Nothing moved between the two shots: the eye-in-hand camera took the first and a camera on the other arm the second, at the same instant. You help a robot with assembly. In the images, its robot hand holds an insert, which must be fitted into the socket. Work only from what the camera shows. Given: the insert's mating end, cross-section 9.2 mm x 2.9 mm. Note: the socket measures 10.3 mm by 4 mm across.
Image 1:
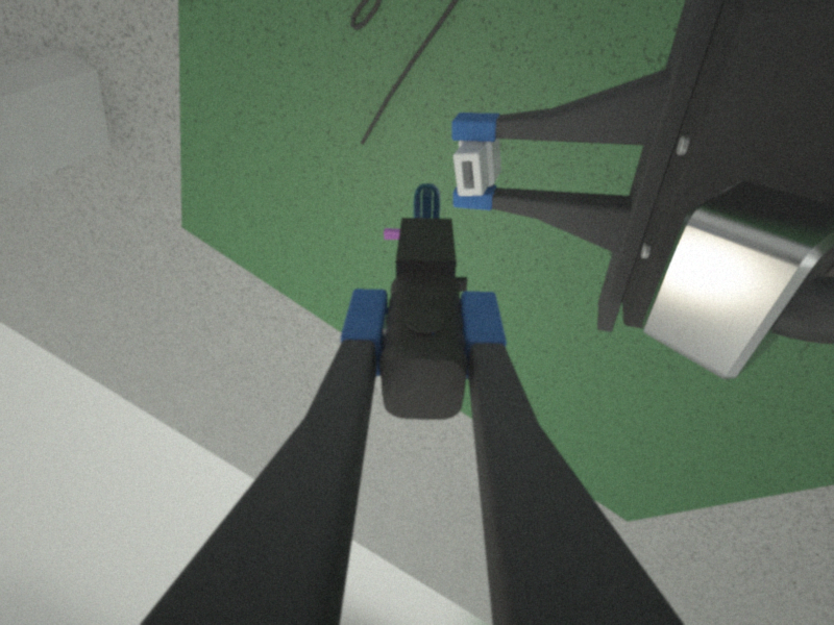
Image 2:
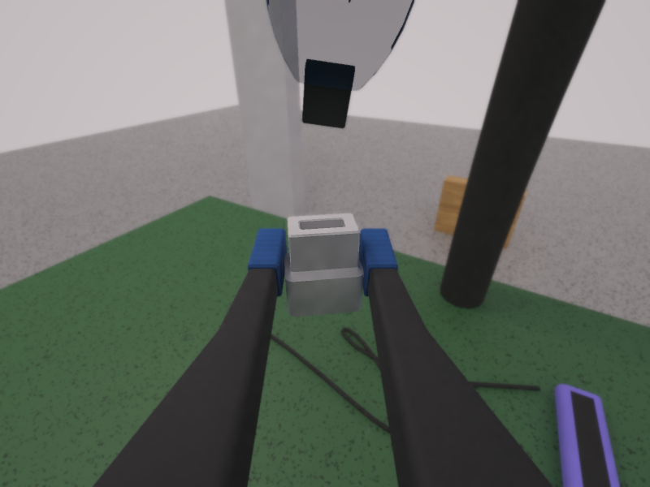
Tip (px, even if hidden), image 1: [427, 197]
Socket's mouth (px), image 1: [467, 175]
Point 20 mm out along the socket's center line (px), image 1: [449, 201]
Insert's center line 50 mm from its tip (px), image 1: [425, 274]
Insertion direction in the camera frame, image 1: [0.38, -0.65, 0.66]
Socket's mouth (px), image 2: [322, 223]
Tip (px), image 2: [323, 122]
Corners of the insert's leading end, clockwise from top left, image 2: [304, 115], [344, 121], [343, 128], [302, 123]
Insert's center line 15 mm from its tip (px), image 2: [332, 46]
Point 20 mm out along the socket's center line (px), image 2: [321, 132]
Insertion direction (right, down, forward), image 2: [0.01, 0.84, 0.54]
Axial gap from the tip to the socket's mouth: 20.4 mm
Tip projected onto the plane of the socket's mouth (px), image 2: [324, 208]
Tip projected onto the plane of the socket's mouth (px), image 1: [447, 172]

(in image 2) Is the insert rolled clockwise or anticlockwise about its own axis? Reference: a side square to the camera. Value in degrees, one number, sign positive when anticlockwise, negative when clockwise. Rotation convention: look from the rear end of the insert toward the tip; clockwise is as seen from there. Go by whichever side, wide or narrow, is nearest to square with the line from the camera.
-1

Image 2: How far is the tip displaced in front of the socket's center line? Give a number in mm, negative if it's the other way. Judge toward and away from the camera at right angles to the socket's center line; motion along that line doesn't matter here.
-7.9

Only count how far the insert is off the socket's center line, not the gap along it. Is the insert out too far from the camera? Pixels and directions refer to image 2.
Yes

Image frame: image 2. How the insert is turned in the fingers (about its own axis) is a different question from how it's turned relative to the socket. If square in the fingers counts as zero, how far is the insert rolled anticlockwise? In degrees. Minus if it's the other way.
0

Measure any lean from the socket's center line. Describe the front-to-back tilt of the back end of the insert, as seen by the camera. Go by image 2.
Leaning toward the camera

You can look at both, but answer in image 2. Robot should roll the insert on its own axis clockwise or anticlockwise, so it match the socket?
anticlockwise

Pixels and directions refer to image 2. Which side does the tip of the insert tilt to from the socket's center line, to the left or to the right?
Left

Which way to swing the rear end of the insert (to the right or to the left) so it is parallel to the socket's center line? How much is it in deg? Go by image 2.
Left, 6°

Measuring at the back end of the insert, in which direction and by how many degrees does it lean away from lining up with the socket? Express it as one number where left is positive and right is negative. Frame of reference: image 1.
-20°

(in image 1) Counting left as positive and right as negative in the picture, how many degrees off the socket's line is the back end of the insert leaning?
-20°
